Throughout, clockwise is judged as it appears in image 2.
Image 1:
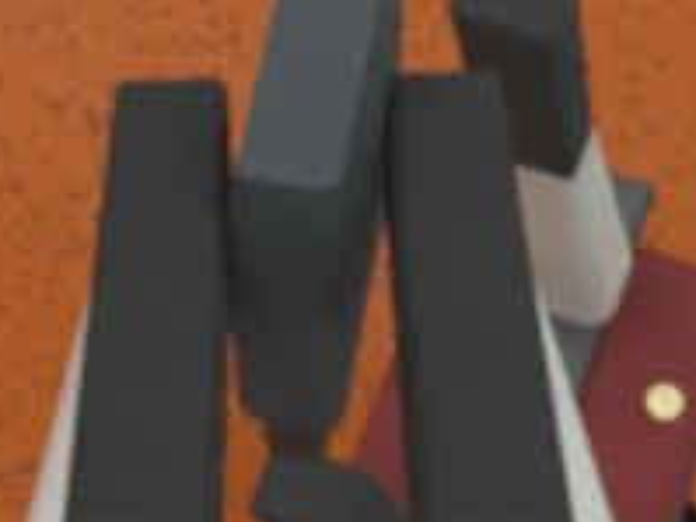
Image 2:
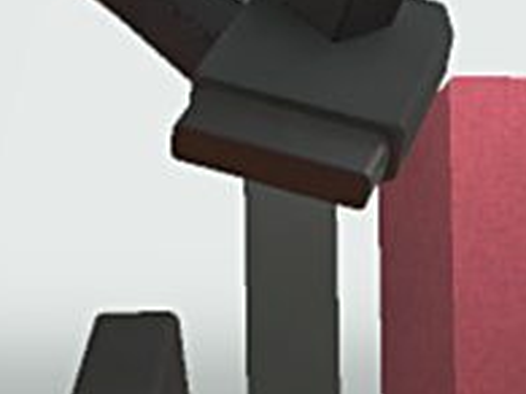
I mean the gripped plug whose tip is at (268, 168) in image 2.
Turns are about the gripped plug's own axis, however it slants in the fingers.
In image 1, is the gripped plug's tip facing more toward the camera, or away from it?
Away
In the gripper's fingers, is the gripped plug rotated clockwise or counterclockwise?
Counterclockwise
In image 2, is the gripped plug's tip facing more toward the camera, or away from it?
Toward
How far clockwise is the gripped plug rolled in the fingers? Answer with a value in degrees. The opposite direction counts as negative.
-12
